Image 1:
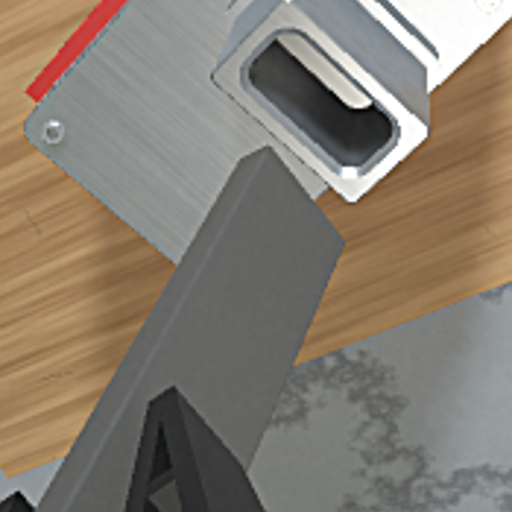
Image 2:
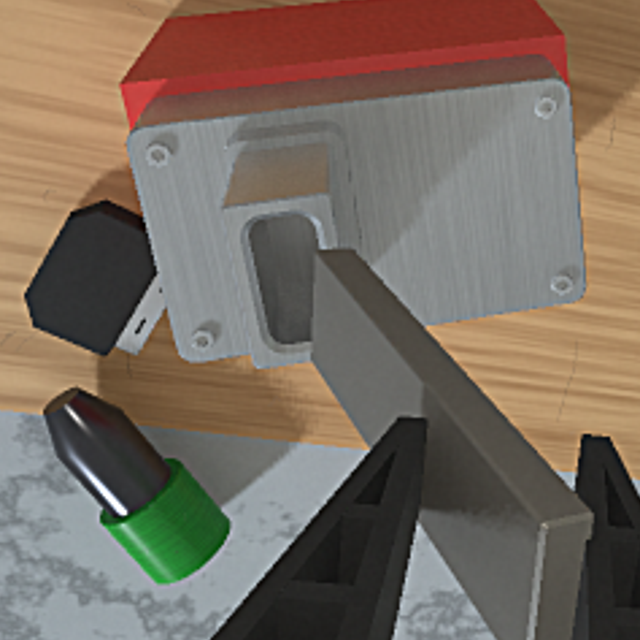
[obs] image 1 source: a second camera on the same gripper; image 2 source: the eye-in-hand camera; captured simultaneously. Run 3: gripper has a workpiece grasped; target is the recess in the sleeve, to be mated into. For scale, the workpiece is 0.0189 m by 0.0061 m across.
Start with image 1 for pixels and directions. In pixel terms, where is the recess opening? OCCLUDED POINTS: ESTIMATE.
(320, 104)

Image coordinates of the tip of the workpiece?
(293, 200)

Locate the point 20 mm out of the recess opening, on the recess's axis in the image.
(310, 155)

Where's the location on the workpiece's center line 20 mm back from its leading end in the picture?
(249, 288)

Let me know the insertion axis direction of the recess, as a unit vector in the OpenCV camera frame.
[0.10, -0.45, 0.89]

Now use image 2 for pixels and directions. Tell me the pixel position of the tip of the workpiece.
(331, 304)

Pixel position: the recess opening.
(291, 283)

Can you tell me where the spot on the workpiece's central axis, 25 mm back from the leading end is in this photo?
(383, 372)

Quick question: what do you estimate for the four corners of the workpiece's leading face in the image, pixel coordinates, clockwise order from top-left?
(317, 251), (350, 249), (345, 355), (313, 358)

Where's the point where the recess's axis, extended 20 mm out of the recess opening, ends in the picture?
(286, 336)

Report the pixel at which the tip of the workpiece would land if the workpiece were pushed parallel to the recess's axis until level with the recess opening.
(332, 259)

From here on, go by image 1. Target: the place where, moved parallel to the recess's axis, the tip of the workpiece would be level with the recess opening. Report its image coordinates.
(303, 151)

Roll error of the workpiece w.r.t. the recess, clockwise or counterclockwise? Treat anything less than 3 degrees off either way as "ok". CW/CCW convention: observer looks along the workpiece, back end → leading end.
clockwise

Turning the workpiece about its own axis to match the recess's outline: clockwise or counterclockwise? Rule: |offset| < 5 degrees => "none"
counterclockwise

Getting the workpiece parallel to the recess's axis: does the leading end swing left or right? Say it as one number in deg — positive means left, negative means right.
9.7

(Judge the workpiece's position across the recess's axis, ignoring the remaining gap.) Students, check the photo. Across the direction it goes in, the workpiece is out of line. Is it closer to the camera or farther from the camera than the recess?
Farther

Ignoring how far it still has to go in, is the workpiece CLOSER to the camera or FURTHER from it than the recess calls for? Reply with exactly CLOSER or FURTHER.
FURTHER

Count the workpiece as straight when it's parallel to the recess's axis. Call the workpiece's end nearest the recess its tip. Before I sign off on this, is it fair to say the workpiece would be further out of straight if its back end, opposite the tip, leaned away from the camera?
Yes

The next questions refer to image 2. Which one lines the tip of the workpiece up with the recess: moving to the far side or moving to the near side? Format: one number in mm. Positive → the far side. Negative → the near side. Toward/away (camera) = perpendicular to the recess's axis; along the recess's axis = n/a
4.9

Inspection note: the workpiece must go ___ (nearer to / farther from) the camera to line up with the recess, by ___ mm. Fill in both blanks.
Farther from, 4.9 mm
